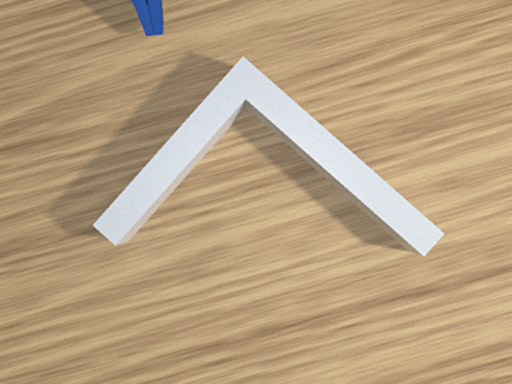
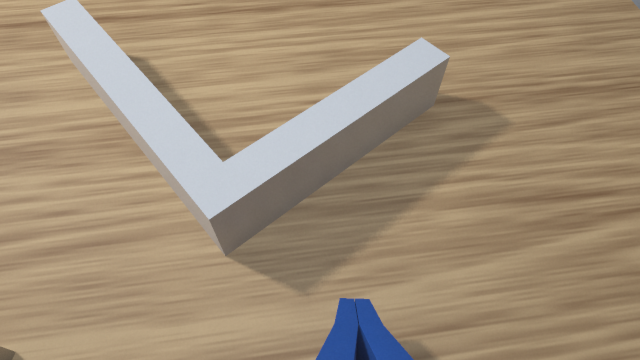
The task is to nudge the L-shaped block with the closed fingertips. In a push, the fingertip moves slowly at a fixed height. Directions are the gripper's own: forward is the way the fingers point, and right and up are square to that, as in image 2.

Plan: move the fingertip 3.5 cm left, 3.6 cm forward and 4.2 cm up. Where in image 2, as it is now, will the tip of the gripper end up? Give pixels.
(258, 165)

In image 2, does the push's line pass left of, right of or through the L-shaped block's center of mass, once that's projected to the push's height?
Through it

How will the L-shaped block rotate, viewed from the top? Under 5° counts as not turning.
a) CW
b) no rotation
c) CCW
b

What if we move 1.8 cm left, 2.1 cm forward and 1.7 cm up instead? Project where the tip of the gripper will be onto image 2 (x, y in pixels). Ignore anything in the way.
(299, 241)
